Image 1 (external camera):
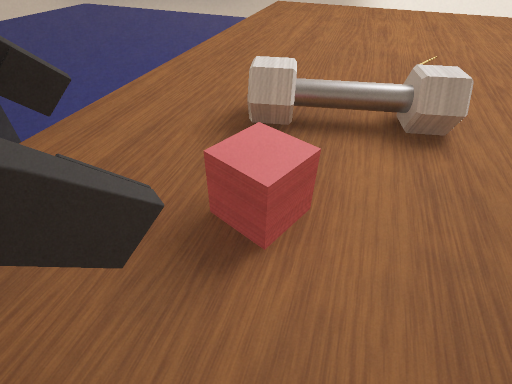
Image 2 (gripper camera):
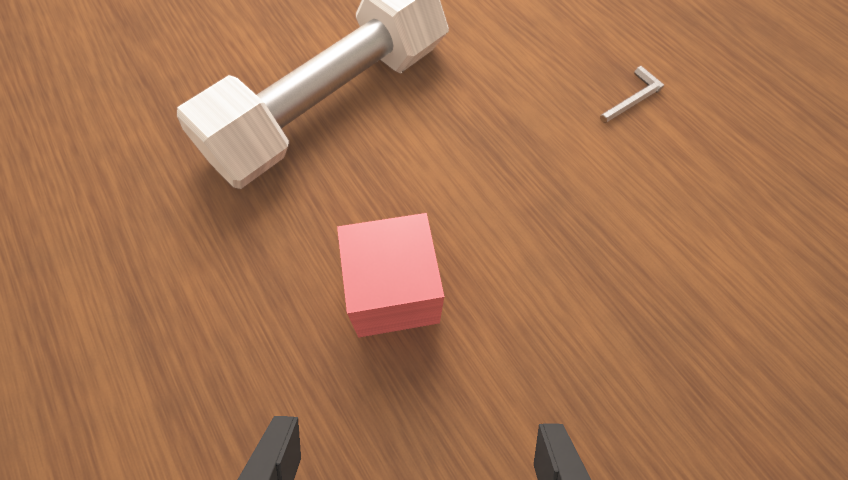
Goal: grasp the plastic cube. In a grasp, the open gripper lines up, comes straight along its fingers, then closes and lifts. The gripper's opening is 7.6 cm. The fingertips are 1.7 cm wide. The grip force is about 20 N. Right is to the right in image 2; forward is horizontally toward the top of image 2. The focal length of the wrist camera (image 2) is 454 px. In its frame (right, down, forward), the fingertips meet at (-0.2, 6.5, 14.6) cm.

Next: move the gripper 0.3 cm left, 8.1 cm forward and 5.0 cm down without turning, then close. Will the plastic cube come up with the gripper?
Yes.

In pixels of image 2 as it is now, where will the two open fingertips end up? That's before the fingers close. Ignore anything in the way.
(335, 264) and (488, 269)

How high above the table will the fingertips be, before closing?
3.5 cm
